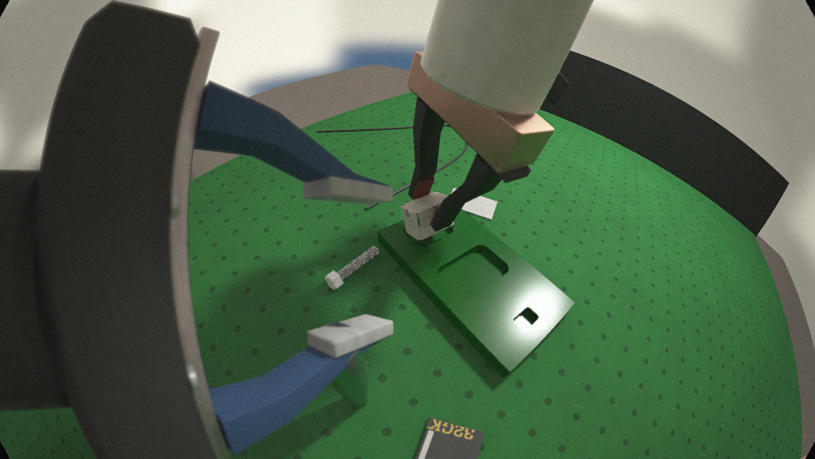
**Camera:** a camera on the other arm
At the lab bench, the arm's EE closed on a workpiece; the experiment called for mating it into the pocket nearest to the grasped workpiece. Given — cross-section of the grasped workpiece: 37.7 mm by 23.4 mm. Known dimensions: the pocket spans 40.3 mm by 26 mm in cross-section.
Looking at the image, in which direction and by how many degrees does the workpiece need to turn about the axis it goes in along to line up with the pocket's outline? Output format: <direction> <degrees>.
counterclockwise 3.5
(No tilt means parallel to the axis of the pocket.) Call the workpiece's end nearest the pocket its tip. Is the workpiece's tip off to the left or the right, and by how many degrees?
The right, 14.5°
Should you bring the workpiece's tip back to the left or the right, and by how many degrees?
The left, 14.5°
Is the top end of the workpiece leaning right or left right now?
Left
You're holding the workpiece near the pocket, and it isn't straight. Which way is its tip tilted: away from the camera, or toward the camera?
toward
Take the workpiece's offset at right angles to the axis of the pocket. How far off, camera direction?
6.4 mm too close to the camera.
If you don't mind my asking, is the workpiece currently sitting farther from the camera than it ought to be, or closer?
closer
